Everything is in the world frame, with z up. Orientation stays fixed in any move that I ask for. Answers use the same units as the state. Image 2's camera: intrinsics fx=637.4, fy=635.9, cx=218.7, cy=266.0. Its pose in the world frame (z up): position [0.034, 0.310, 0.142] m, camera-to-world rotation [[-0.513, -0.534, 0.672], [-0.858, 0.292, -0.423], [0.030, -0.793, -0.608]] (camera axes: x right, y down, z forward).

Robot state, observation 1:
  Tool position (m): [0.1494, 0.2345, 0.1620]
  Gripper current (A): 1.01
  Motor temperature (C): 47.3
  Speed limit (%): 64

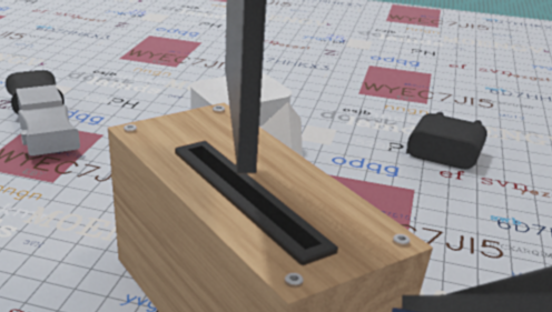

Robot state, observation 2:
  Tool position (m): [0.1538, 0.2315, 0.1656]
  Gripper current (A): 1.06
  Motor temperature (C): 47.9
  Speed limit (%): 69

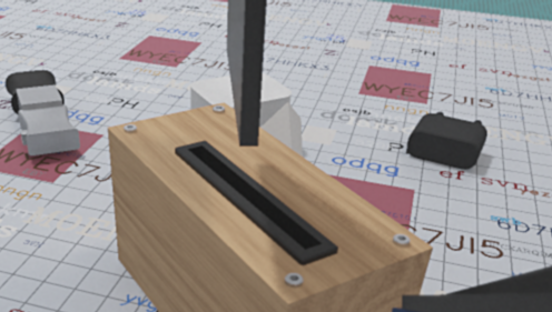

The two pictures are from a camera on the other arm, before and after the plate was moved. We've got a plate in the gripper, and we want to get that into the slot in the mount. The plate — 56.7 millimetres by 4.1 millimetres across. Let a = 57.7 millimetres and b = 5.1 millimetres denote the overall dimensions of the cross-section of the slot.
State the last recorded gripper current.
1.06 A

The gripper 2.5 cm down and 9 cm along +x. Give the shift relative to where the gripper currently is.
[0.0900, 0.0000, -0.0250]

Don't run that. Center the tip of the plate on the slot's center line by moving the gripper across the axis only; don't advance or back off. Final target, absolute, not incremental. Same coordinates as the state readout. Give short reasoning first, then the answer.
Now at [0.1538, 0.2315, 0.1656]
Move by [-0.0050, -0.0007, 0.0000]
x: 0.1538 - 0.0050 = 0.1488
y: 0.2315 - 0.0007 = 0.2308
z: 0.1656 + 0.0000 = 0.1656
So: [0.1488, 0.2308, 0.1656]
